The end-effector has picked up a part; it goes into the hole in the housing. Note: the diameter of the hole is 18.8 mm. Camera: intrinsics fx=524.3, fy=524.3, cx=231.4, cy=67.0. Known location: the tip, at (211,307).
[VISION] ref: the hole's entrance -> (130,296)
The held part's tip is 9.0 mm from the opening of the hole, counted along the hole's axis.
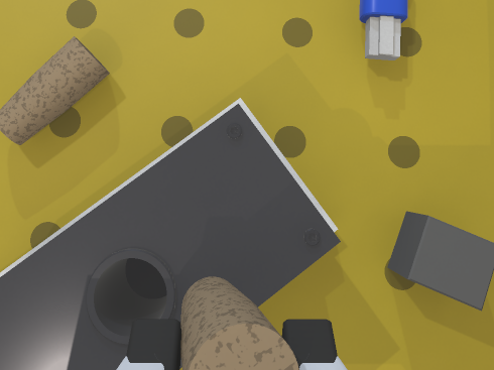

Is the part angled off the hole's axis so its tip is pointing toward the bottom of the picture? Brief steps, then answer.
Tip at (211,307)
30 mm back along its center line: (232,358)
If it were straight, that would be at (205,348)
The difference has a component of 11.0 px toward the bottom of the picture
At about 5.96 px/mm, that's 11.0 / 5.96 = 1.8 mm
Its rear end leans asin(1.8 / 30) = 3° that way, so its tip points toward the top of the picture
So: No

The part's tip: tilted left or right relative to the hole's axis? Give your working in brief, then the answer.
Tip at (211,307)
30 mm back along its center line: (232,358)
If it were straight, that would be at (205,348)
The difference has a component of 27.6 px right
At about 5.47 px/mm, that's 27.6 / 5.47 = 5.0 mm
Its rear end leans asin(5.0 / 30) = 10° that way, so its tip points left
So: Left

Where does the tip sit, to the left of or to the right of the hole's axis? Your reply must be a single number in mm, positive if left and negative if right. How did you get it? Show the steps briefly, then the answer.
Tip at (211,307), hole at (130,296)
Gap along the axis ≈ 9.0 mm
Pushed straight in, it lands at (212,299)
Its miss has a component of 82.4 px right
Scale that way ≈ 3.91 px/mm
Offset = 82.4 / 3.91 = 21.1 mm
So: -21.1

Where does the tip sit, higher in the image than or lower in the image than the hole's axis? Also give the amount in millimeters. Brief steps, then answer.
Tip at (211,307), hole at (130,296)
Gap along the axis ≈ 9.0 mm
Pushed straight in, it lands at (212,299)
Its miss has a component of 2.4 px toward the bottom of the picture
Scale that way ≈ 4.18 px/mm
Offset = 2.4 / 4.18 = 0.6 mm
So: 0.6 mm lower
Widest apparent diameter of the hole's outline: 79 px
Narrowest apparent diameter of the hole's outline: 72 px
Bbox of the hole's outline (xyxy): [93, 258, 166, 336]
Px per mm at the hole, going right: 3.9
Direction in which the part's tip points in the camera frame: [-0.17, 0.14, 0.98]
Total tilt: 10°
